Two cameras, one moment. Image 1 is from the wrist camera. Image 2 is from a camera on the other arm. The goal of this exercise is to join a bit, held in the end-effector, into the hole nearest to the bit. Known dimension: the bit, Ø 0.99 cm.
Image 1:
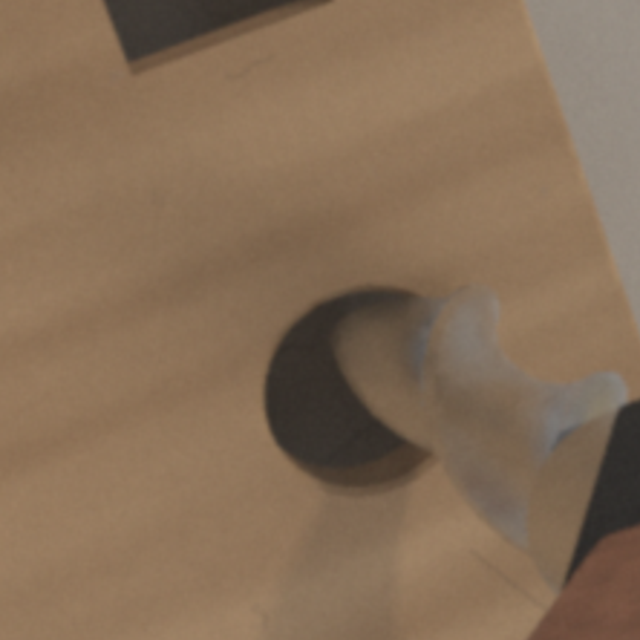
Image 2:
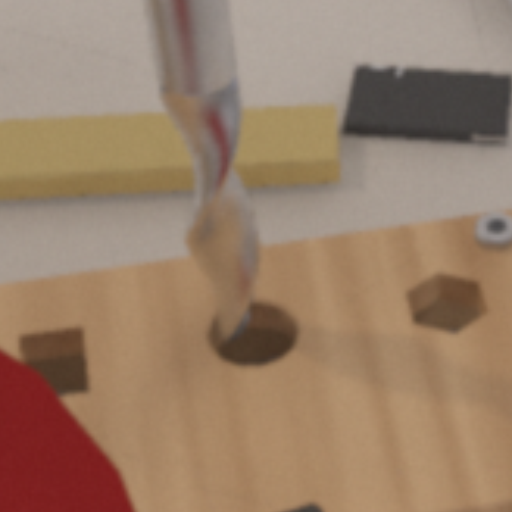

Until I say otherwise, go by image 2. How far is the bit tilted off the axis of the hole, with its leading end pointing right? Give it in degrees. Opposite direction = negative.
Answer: 0
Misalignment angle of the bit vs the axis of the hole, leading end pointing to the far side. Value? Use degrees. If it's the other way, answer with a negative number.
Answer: 0
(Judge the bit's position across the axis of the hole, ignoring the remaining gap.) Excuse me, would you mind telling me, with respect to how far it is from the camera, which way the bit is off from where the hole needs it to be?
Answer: Too far from the camera
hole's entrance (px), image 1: (366, 390)
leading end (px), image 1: (411, 333)
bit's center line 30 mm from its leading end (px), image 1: (549, 446)
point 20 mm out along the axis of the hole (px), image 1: (447, 468)
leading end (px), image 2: (233, 315)
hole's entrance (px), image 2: (253, 332)
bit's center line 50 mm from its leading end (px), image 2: (189, 24)
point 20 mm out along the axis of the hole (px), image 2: (238, 228)
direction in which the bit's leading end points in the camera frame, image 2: [-0.02, 0.63, 0.78]
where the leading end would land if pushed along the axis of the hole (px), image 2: (233, 316)
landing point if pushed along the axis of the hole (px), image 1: (410, 332)
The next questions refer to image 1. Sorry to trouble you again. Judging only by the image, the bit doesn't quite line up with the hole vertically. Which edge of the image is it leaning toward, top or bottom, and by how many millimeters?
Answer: Top, 3.3 mm
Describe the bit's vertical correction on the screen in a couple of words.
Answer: Move it down
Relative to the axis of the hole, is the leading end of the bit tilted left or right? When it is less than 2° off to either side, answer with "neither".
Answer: neither
